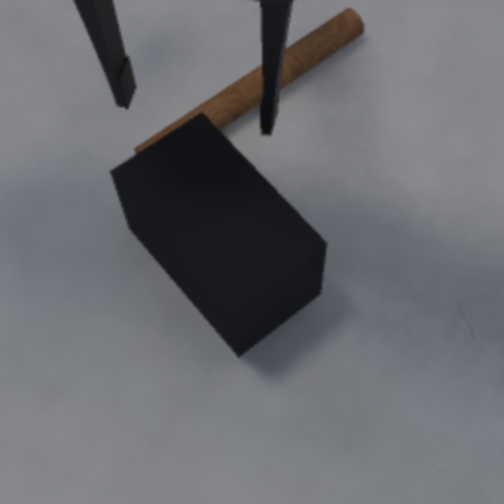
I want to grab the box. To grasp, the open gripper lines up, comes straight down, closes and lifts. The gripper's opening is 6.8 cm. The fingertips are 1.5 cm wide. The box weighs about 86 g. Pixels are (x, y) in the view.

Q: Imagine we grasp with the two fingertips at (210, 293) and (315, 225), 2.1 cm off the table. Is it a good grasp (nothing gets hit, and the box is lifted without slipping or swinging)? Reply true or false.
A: false
